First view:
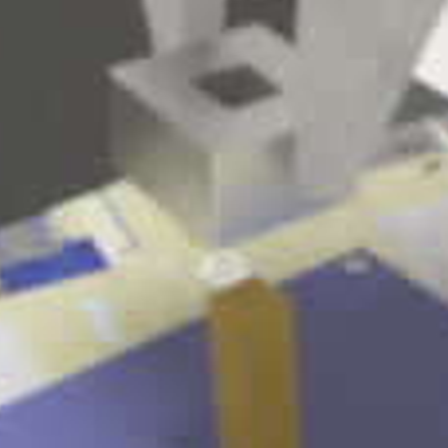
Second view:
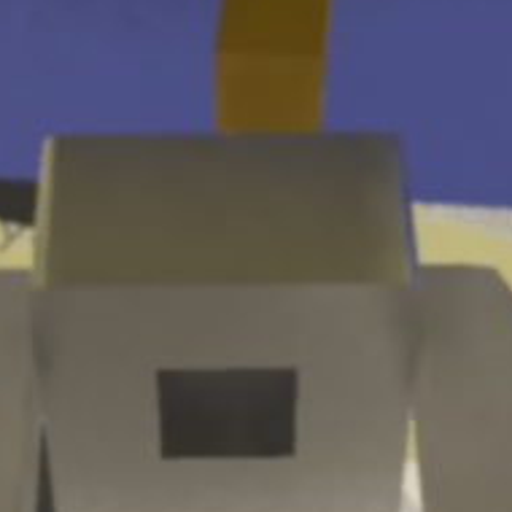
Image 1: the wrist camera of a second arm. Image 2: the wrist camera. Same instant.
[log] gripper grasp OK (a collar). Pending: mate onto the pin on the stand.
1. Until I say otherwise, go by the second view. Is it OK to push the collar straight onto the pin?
No. Tilt the collar's tail end 6° to the left and 3° further from the camera, pivoting on its leading end. Move the collar 1.5 mm to the right. Then push it straight on.
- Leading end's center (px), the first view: (233,182)
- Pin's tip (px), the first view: (248,290)
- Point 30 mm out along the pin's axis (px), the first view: (233,87)
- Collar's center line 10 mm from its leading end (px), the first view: (236,114)
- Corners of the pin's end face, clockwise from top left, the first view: (217,288), (253,273), (279,291), (243,307)
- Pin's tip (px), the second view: (266,105)
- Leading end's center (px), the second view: (225,259)
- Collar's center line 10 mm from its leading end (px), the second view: (227,367)
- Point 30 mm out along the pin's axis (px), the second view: (229,423)
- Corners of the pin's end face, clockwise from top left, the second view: (226,73), (306,77), (304,136), (227,132)
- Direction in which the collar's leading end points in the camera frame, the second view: [-0.03, -0.73, 0.69]
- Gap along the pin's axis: 15.9 mm
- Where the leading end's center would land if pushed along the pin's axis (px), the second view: (245,104)
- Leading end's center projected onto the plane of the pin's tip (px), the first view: (241,285)
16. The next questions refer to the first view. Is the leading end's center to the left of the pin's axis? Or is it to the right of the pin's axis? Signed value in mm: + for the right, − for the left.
-0.8
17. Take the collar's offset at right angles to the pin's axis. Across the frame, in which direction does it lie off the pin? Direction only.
left
